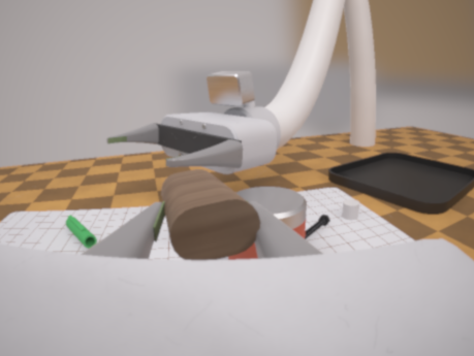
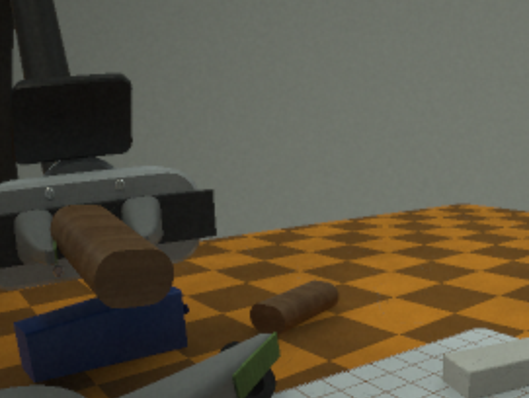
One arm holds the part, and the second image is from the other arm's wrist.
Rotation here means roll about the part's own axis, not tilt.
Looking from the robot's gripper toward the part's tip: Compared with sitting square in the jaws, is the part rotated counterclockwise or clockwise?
counterclockwise
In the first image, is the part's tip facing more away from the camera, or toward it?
away
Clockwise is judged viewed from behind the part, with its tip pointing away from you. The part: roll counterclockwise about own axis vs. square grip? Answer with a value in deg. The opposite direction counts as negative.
9
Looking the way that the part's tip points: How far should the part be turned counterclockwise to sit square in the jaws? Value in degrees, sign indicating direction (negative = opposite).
-9
